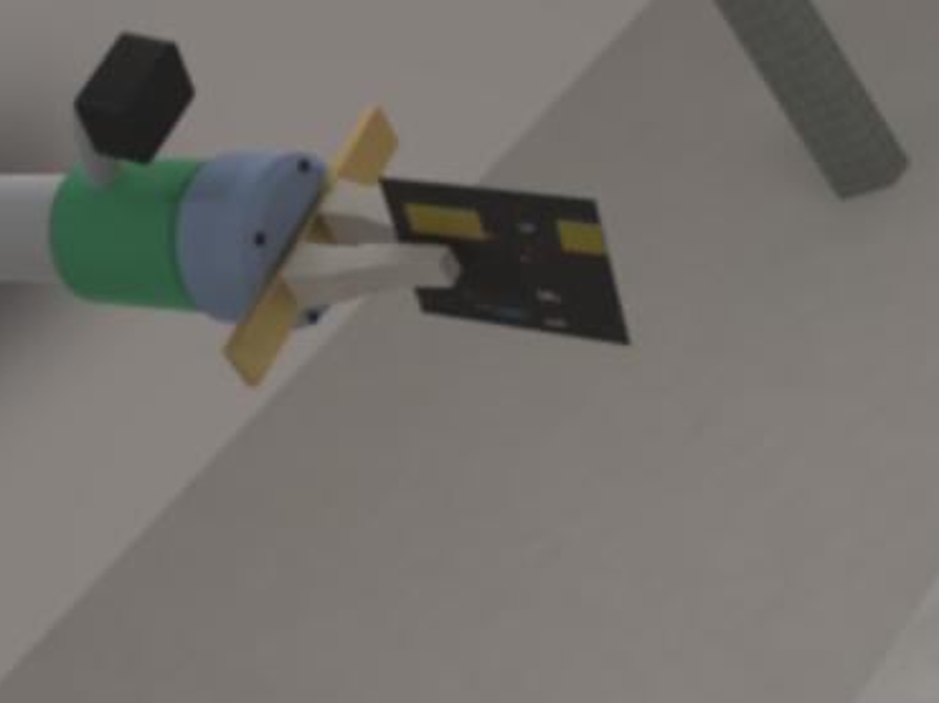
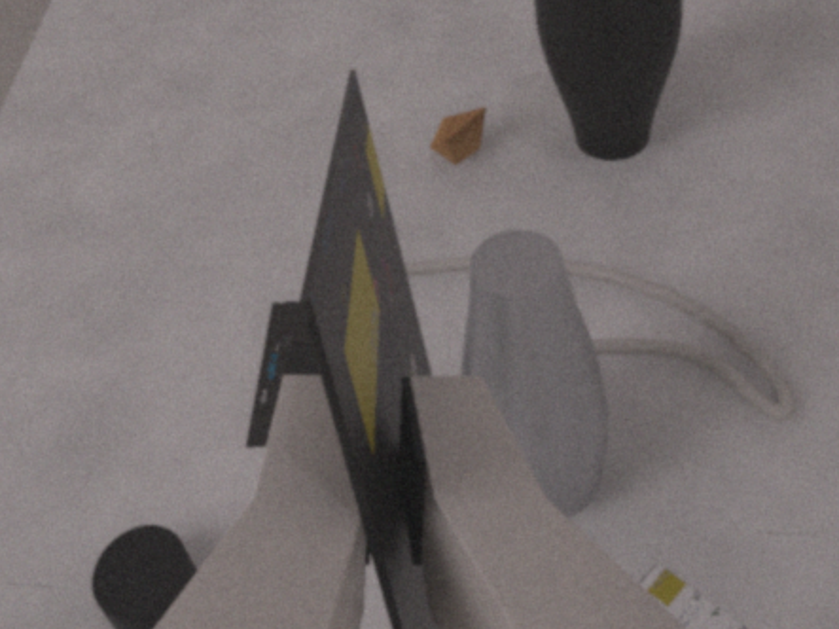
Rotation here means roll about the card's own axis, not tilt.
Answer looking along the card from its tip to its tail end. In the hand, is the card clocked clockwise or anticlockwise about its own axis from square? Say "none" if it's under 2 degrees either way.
clockwise

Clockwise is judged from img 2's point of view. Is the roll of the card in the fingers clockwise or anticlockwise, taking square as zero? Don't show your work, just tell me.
anticlockwise

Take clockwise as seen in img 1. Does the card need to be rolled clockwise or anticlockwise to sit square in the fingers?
anticlockwise

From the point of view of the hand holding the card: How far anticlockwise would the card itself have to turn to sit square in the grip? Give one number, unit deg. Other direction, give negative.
-15
